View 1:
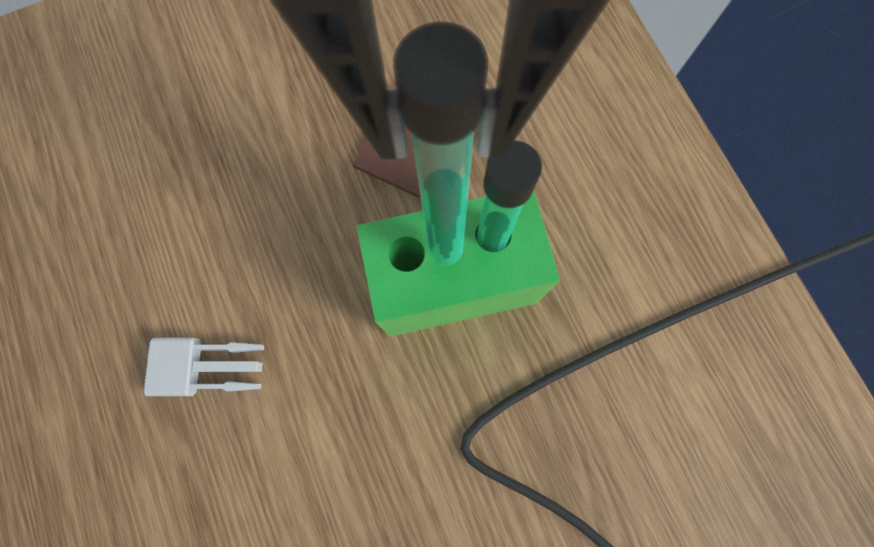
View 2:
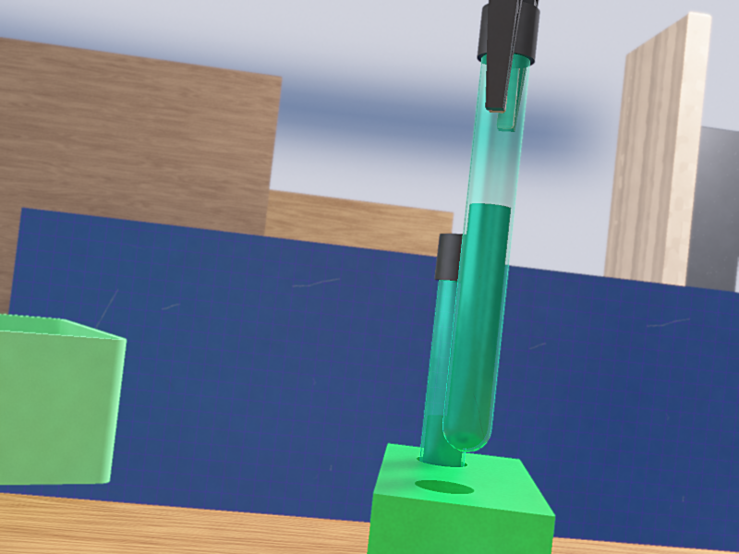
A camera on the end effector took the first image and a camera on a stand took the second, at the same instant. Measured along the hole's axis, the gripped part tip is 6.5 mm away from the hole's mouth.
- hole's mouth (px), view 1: (406,254)
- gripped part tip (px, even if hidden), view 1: (445,252)
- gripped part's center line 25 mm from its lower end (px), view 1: (445,231)
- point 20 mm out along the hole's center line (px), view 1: (402,238)
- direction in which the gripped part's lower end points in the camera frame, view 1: [0.02, 0.22, 0.97]
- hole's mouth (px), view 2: (444,486)
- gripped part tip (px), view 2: (464,450)
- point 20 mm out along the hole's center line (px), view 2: (453,399)
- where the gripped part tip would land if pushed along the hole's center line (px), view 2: (461,477)
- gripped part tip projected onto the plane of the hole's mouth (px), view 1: (445,257)

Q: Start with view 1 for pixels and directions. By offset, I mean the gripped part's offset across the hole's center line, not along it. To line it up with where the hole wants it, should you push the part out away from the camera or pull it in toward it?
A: Push out

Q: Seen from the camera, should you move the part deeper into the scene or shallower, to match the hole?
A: Deeper

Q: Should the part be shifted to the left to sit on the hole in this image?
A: Yes

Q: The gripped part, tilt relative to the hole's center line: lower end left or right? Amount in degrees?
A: 0°

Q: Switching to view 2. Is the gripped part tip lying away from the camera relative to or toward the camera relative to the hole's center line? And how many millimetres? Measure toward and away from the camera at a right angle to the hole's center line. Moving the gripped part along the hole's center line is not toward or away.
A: 14.3 mm away
